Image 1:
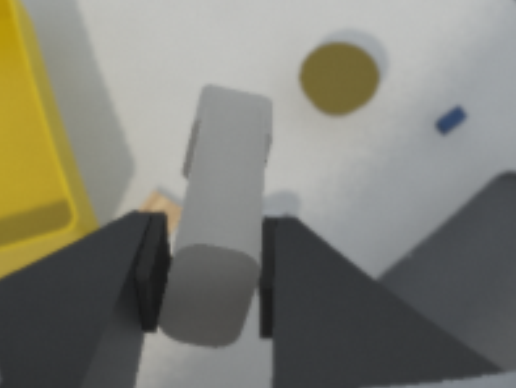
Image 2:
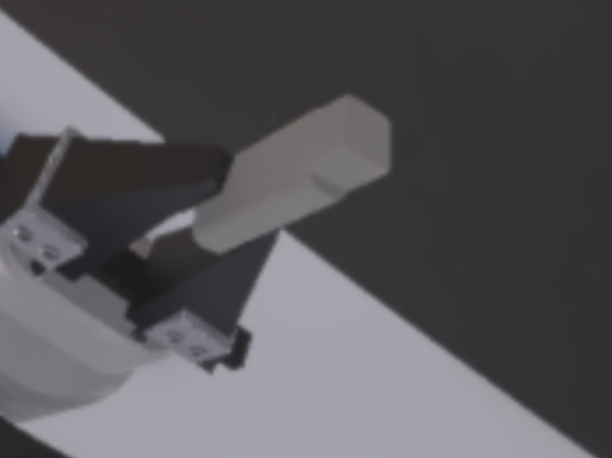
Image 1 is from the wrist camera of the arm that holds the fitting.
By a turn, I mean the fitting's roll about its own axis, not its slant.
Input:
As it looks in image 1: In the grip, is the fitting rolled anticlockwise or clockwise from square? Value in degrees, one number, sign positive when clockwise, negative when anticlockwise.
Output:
+13

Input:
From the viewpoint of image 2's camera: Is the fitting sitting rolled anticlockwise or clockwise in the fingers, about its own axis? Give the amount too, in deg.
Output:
Anticlockwise, 13°

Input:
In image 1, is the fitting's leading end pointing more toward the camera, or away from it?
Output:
Away

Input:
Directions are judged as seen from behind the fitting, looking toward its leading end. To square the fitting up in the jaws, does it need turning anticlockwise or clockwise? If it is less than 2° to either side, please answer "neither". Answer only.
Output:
Anticlockwise

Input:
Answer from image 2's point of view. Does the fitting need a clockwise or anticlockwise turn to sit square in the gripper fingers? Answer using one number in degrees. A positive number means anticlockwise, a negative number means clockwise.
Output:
-13
